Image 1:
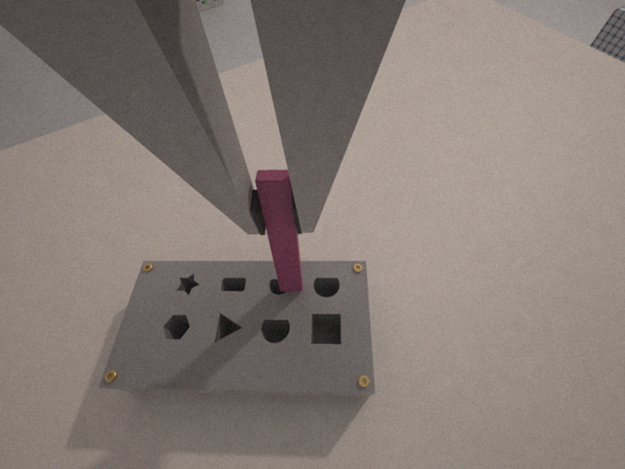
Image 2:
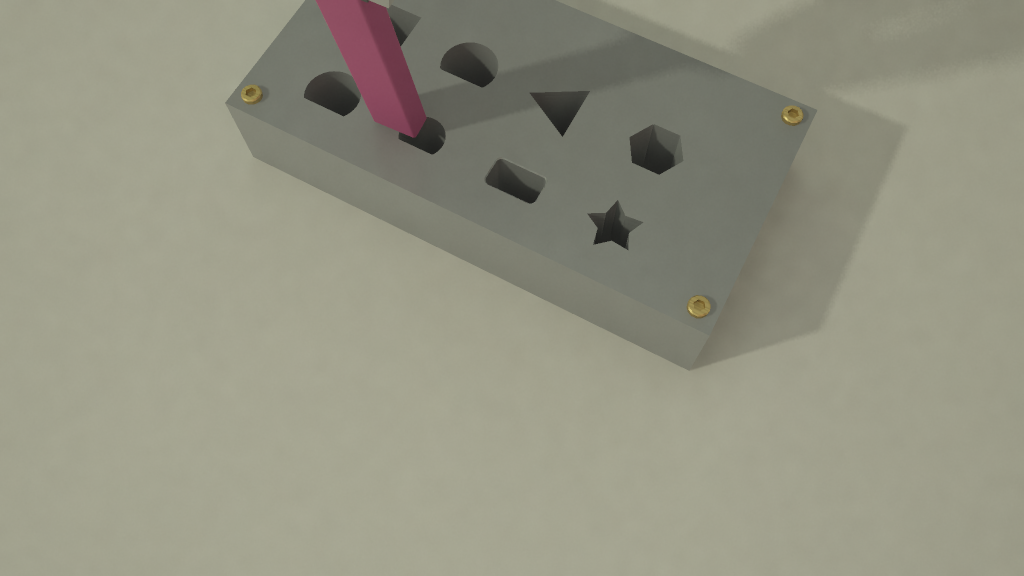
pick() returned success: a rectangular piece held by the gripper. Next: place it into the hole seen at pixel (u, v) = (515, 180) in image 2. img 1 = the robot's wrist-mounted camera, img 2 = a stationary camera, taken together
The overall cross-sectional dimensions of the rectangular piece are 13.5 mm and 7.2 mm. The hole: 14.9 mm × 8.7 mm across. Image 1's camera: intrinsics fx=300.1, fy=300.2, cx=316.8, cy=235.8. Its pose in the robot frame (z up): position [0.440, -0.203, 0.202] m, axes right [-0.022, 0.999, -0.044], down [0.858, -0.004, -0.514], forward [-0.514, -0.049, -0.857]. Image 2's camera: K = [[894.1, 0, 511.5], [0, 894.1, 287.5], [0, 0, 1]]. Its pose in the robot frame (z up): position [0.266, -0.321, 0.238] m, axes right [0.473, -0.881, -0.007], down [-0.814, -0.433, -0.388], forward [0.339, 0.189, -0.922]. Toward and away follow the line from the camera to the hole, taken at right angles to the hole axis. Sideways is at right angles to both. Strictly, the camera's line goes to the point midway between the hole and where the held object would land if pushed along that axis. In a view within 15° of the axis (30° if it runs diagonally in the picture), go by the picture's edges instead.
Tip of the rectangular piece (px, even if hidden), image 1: [291, 286]
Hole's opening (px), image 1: [233, 284]
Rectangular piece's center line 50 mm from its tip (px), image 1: [283, 237]
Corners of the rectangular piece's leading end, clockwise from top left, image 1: [281, 282], [301, 282], [301, 290], [281, 291]
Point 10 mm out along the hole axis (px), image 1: [228, 278]
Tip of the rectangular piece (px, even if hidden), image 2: [400, 119]
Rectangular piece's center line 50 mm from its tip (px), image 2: [353, 10]
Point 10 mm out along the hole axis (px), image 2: [515, 160]
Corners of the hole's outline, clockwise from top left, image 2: [499, 156], [548, 179], [533, 204], [483, 181]
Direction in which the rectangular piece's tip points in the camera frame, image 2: [0.09, 0.31, 0.95]
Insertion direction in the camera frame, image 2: [0.01, 0.39, 0.92]
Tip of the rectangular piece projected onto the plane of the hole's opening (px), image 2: [400, 121]
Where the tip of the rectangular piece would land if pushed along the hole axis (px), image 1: [291, 287]

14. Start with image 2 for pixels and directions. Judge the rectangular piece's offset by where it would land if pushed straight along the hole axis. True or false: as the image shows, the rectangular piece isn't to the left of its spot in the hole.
False

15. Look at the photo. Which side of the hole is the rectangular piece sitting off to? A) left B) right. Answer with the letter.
A

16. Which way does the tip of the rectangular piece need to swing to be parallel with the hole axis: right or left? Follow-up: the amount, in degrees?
Left, 5.3°

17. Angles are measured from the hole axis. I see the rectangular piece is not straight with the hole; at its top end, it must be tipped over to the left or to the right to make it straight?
It must be tipped to the right.

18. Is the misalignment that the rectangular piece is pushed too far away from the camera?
Yes

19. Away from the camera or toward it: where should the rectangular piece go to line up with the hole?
Toward it

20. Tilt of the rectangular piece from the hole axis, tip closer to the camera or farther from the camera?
Farther

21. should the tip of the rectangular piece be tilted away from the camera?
no

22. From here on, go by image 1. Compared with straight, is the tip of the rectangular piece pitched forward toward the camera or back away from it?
The tip is pitched forward toward the camera.

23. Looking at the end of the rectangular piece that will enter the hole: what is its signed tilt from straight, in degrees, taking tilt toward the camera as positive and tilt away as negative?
4.4°

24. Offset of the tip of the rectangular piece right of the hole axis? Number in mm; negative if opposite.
30.2

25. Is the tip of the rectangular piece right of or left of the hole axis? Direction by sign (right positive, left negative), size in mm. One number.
30.2
